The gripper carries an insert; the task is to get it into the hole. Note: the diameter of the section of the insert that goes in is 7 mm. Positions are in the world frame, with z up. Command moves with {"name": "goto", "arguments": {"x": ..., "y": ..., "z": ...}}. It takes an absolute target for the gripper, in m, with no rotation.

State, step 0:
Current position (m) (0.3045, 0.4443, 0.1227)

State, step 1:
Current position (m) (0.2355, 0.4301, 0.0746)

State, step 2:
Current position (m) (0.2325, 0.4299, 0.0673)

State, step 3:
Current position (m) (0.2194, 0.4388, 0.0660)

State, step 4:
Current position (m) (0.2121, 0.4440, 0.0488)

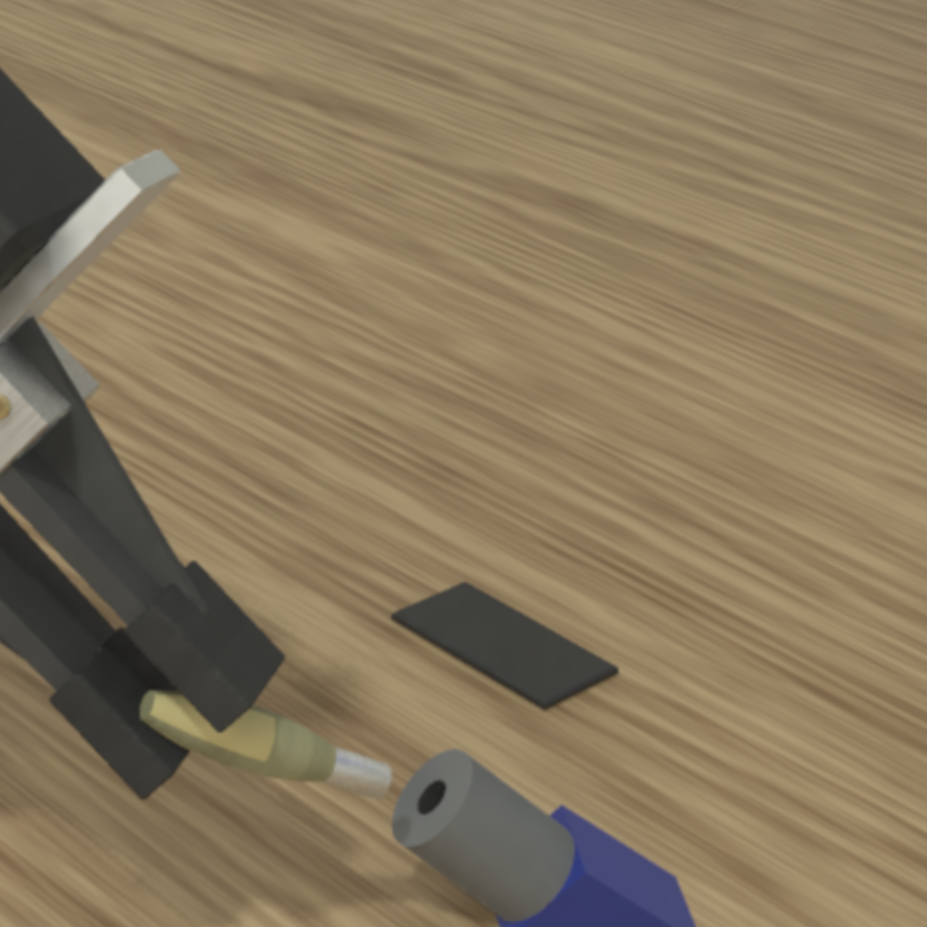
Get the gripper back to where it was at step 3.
{"name": "goto", "arguments": {"x": 0.2194, "y": 0.4388, "z": 0.0660}}
